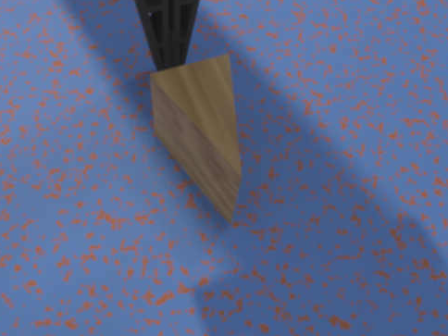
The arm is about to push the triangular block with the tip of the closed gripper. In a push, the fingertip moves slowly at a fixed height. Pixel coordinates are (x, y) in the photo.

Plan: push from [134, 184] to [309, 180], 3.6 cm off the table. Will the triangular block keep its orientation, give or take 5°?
No
